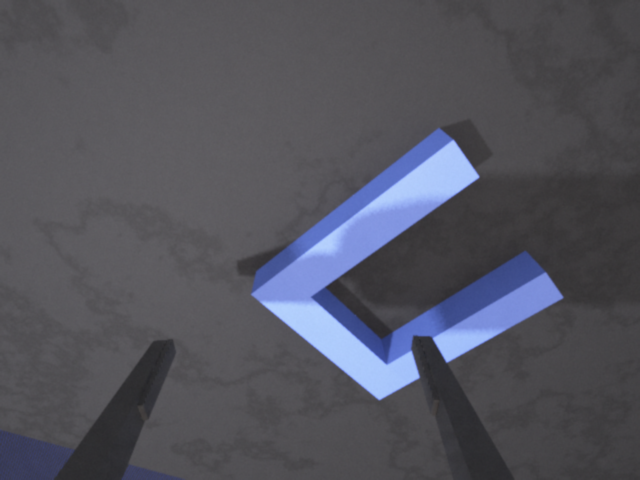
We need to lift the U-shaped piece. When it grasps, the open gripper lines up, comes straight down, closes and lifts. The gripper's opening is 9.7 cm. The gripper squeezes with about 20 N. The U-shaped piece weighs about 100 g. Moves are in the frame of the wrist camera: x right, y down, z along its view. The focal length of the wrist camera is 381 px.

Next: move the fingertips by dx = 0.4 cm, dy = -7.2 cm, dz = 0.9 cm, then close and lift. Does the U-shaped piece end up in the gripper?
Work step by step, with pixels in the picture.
Open fingertips: (191, 173) and (415, 170)
Their height above the table: 0.9 cm
Way in: a finger hits the U-shaped piece at (420, 187).
Answer: No
